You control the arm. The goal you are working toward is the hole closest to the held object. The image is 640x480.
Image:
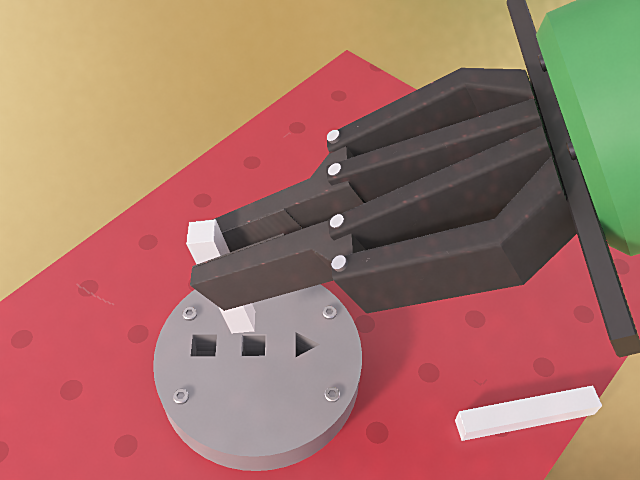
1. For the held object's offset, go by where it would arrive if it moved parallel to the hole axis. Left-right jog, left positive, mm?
-2.8 mm
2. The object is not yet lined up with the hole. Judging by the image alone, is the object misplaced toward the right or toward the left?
Toward the left
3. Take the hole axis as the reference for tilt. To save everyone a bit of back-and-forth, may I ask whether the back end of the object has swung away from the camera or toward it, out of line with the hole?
Away
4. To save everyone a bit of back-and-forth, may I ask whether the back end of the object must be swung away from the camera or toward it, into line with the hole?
Toward
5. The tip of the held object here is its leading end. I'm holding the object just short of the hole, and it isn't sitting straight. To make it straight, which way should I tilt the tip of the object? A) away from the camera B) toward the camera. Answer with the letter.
A
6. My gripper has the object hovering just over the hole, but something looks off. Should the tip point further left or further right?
Further left.
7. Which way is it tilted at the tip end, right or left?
right
